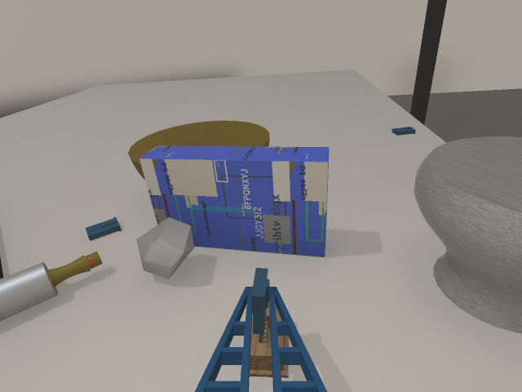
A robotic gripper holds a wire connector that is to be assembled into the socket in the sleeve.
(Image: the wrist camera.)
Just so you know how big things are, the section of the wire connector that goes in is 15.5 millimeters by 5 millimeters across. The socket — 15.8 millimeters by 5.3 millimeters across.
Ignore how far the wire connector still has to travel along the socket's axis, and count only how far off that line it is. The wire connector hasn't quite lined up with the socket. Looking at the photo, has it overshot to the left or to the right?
It has overshot to the left.
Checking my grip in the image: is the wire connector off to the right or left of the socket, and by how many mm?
Left, 2.1 mm
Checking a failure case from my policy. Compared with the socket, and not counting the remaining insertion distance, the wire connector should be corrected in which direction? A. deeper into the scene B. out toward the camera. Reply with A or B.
A
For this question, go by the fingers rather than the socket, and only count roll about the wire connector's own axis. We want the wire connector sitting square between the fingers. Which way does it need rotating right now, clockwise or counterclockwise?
It needs rotating counterclockwise, by 5.5°.
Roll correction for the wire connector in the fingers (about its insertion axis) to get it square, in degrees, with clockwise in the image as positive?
-5.5°
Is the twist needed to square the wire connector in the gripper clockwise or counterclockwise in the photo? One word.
counterclockwise
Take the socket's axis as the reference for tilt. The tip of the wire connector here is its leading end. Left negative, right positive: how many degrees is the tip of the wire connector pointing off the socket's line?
-4.1°
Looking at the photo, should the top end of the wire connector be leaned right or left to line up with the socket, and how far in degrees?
Left, 4.1°
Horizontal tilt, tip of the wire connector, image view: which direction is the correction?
Right
